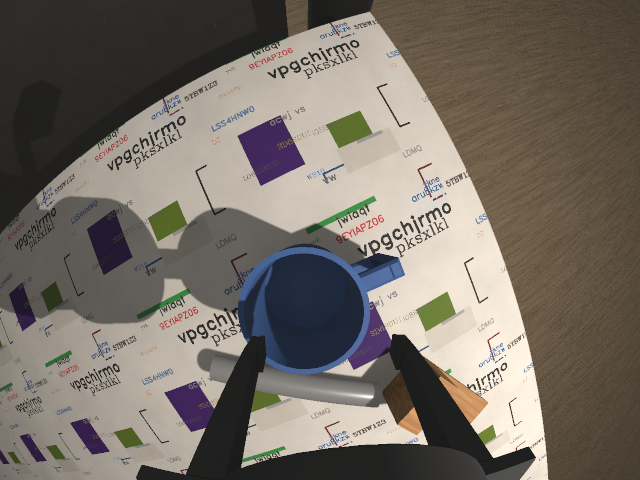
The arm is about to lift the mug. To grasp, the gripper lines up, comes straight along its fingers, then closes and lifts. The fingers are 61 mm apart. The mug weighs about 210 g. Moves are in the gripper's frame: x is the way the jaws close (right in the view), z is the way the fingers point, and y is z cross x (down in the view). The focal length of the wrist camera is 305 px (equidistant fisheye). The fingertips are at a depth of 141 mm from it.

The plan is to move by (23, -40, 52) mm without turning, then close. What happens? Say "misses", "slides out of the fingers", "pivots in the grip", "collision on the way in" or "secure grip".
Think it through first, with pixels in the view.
Open fingertips: (312, 237) and (411, 238)
Their height above the table: 77 mm
Way in: a finger hits the mug at (309, 253).
Answer: collision on the way in

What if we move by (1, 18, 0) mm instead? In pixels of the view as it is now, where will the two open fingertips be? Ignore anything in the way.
(270, 373) and (387, 371)

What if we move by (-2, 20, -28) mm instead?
(258, 414) and (394, 411)

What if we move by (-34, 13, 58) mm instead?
(229, 310) and (318, 312)

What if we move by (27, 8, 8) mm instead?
(320, 350) and (431, 344)
